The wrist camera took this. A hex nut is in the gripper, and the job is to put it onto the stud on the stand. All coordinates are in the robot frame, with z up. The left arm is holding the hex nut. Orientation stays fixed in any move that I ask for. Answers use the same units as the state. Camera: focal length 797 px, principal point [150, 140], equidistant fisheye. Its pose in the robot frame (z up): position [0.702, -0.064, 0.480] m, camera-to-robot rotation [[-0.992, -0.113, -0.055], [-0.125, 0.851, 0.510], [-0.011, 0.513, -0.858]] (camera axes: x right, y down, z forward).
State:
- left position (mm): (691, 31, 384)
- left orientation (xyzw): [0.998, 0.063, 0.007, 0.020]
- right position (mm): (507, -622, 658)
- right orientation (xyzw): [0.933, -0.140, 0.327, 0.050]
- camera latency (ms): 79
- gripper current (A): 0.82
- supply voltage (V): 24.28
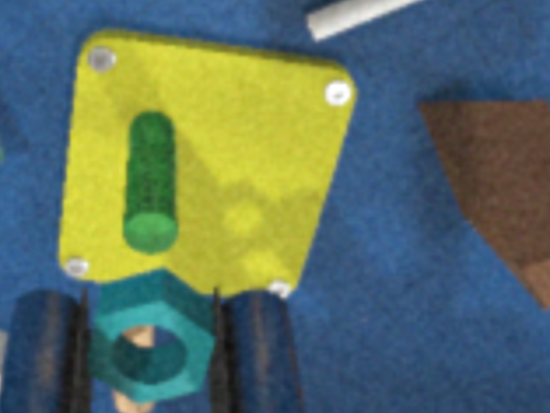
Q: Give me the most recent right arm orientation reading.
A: [0.933, -0.140, 0.327, 0.050]
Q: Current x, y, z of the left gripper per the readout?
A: (691, 31, 384)
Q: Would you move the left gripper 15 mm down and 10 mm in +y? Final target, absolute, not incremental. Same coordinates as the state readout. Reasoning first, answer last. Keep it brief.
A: Now at (691, 31, 384)
Move by (0, 10, -15)
x: 691 + 0 = 691
y: 31 + 10 = 41
z: 384 - 15 = 369
=> (691, 41, 369)
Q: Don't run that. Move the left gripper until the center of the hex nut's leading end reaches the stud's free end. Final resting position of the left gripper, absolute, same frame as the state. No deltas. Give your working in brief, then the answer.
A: Now at (691, 31, 384)
Move by (0, 7, -33)
x: 691 + 0 = 691
y: 31 + 7 = 38
z: 384 - 33 = 351
=> (691, 38, 351)
